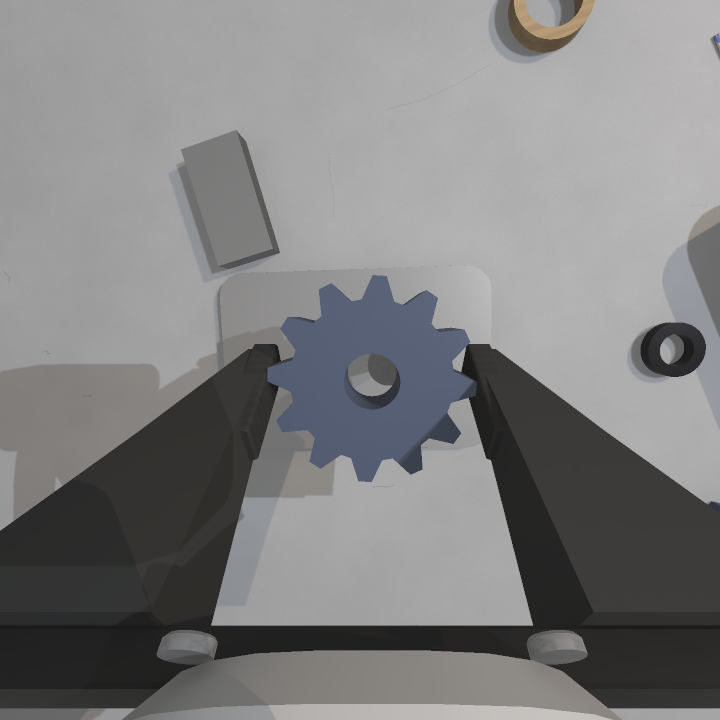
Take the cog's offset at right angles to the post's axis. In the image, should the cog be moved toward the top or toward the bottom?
Top

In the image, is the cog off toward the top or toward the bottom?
Bottom

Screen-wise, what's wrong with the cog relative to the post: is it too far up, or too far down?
It's too far down on the screen.

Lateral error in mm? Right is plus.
-4.2 mm

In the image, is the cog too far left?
Yes

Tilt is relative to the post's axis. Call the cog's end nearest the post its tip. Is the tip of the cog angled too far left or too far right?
Too far left

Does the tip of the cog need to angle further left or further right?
Further right

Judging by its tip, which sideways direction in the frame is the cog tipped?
Left
